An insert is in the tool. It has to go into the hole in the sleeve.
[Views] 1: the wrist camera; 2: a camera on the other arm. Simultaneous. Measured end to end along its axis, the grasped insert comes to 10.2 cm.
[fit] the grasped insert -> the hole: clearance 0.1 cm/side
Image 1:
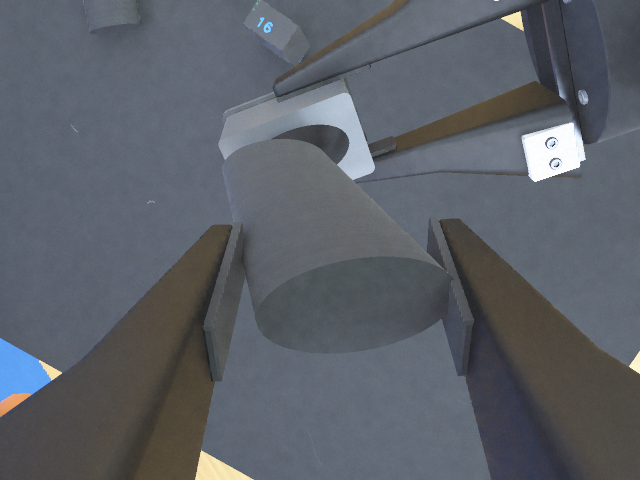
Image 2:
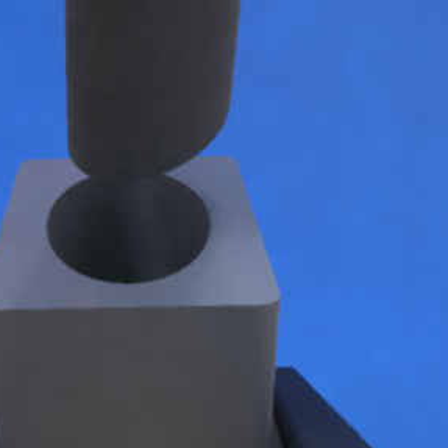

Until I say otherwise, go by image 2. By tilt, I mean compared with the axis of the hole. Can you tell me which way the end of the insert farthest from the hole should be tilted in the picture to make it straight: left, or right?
Left
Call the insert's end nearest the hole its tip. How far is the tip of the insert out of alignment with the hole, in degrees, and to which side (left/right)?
3 degrees, left
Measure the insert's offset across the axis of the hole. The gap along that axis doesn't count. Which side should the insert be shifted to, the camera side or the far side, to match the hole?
The camera side, 6.8 mm.
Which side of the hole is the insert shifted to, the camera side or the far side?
The far side, 6.8 mm.
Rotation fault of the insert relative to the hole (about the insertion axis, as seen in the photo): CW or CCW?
CW
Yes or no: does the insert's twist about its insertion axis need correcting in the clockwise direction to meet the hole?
No
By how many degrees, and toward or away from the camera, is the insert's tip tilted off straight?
10 degrees, away from the camera.
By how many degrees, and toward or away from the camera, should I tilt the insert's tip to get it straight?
10 degrees, toward the camera.
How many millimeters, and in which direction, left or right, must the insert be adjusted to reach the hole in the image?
3.0 mm, left
